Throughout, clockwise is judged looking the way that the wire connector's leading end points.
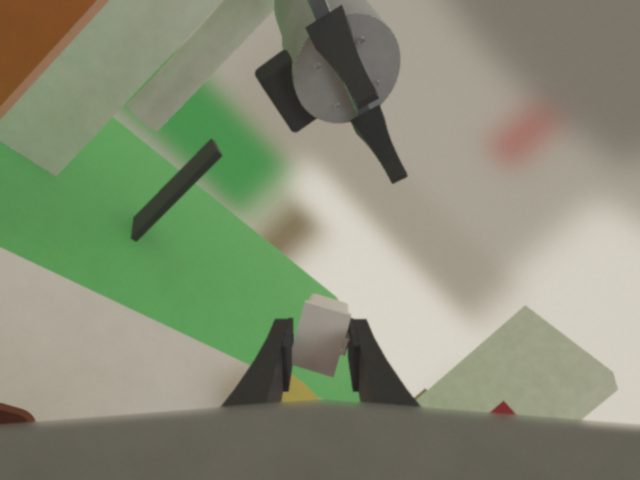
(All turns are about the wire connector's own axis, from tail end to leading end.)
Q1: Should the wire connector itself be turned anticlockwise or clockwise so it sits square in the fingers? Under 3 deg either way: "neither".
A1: Anticlockwise
